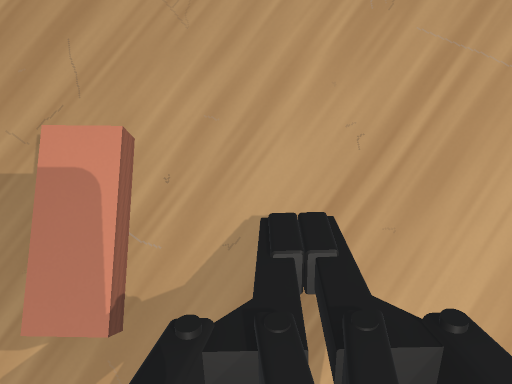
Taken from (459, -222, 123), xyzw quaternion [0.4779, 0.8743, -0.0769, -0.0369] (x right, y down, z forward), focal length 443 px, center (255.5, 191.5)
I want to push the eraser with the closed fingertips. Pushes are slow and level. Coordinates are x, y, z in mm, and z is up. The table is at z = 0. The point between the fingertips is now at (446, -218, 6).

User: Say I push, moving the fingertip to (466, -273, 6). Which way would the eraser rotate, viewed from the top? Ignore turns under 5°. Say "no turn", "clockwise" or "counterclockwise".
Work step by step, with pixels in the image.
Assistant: The push goes from (297, 231) to (84, 185).
In the image, it goes mostly left.
The center of mass is at (82, 228).
The push's line passes above the center of mass.
Pushing left, above the center of mass, turns it counterclockwise.
Answer: counterclockwise
